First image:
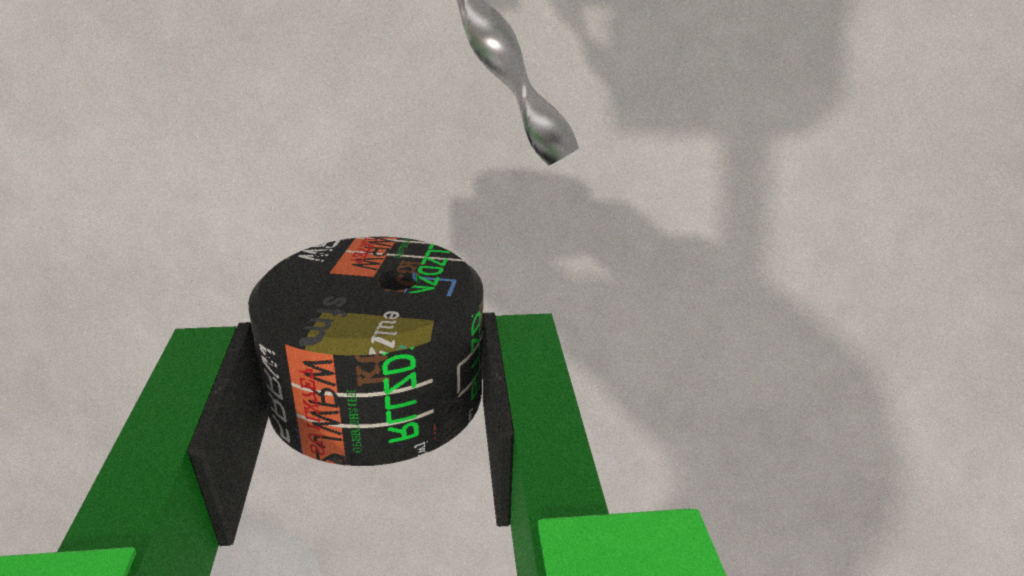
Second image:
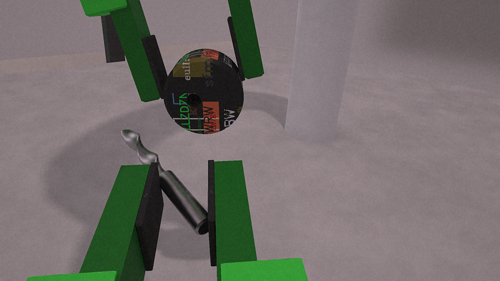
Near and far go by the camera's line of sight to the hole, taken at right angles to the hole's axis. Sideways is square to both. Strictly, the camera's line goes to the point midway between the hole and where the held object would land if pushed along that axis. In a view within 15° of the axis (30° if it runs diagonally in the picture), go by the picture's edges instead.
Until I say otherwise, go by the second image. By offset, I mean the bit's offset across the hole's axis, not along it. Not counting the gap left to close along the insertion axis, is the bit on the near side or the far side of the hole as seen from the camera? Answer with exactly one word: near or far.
far

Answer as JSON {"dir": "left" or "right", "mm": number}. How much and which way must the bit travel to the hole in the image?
{"dir": "right", "mm": 19.9}

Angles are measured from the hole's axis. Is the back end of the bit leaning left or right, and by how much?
Right, 36°
